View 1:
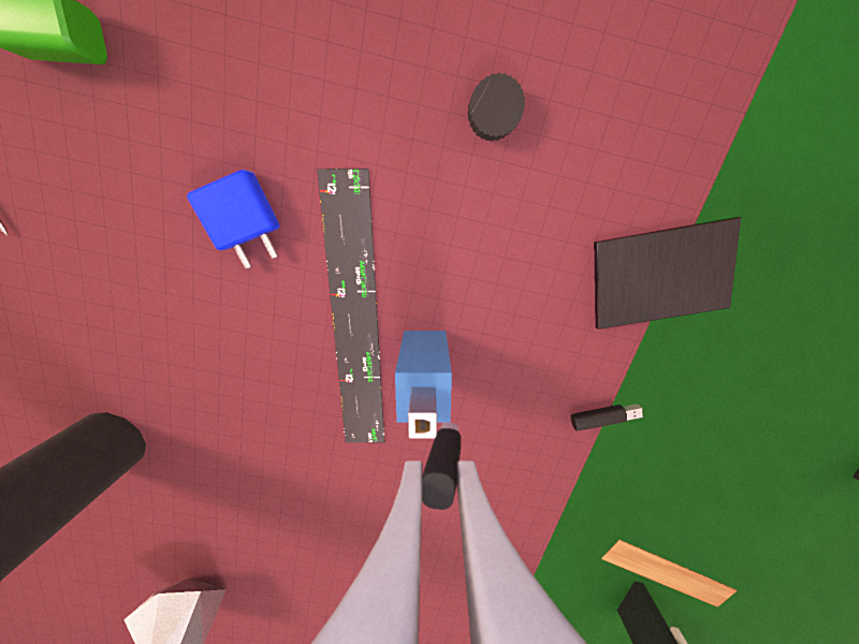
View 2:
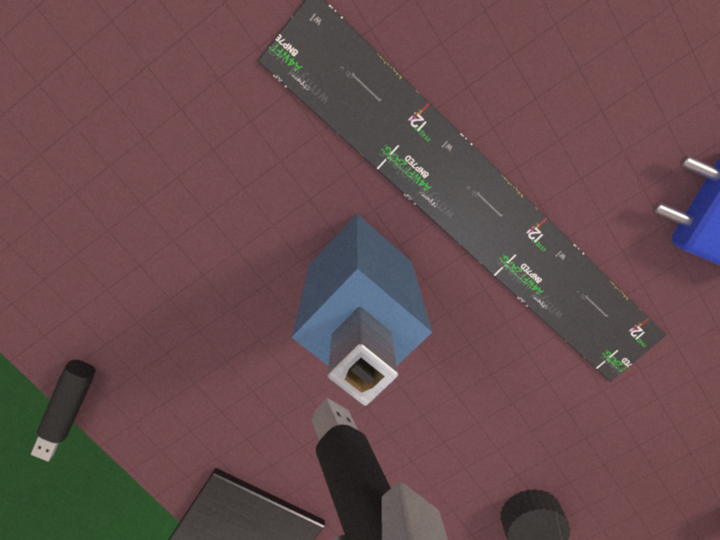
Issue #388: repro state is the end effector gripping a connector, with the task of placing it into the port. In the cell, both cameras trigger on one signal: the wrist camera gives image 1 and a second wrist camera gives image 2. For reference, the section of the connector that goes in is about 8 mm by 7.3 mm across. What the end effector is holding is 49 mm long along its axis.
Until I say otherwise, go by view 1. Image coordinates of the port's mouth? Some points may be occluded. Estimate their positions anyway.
(422, 426)

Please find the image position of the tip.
(450, 431)

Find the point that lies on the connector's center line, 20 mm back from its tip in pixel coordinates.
(446, 450)

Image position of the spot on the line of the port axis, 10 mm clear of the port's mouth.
(422, 440)

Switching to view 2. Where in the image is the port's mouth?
(362, 376)

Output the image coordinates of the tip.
(328, 413)

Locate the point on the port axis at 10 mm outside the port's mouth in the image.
(363, 398)

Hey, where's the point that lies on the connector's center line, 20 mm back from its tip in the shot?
(350, 467)

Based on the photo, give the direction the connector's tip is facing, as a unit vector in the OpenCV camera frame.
[-0.31, -0.39, 0.87]

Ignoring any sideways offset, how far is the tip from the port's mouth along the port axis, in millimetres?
2.9 mm

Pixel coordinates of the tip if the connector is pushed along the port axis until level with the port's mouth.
(328, 407)

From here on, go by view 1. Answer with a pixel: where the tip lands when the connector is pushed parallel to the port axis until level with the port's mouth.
(450, 427)

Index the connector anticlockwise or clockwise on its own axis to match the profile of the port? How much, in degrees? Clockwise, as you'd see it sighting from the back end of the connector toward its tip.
0.0 deg

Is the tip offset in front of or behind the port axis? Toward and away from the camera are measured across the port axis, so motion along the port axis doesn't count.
Behind

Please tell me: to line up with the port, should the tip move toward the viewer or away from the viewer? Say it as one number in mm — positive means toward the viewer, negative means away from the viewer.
0.9

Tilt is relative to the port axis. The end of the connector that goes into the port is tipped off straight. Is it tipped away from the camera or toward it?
away

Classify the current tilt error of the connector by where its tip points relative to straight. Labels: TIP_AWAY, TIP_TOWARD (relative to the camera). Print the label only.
TIP_AWAY

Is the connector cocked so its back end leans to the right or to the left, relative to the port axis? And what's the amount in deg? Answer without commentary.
Left, 7.9 deg
